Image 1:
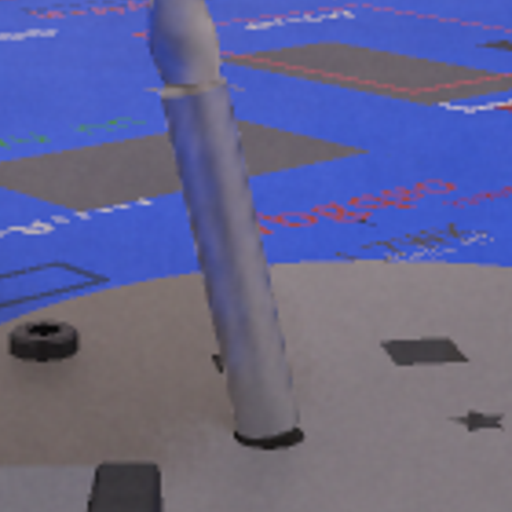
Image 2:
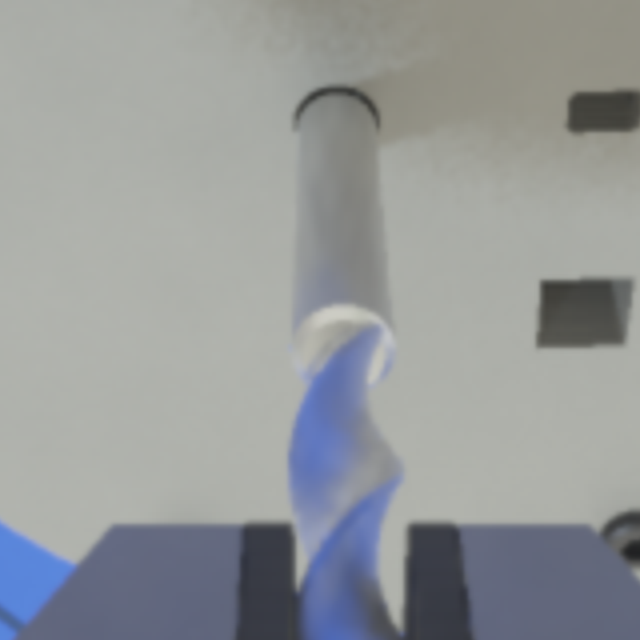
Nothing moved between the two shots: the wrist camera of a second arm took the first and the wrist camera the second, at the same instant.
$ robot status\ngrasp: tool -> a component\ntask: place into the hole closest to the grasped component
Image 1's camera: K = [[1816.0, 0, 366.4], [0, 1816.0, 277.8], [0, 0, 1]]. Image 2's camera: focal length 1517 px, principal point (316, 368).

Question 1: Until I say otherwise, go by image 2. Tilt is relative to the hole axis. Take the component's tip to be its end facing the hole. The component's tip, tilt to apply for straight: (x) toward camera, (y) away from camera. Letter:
x
